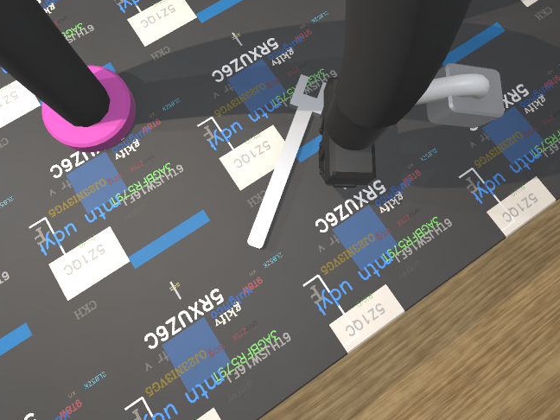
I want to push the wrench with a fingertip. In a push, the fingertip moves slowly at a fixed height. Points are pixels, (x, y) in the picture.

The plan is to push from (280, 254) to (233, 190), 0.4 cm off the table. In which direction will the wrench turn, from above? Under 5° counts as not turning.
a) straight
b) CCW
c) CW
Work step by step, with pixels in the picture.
In the picture, it goes mostly up.
The center of mass is at (289, 152).
The push's line passes left of the center of mass.
Pushing up, left of the center of mass, turns it clockwise.
Answer: c
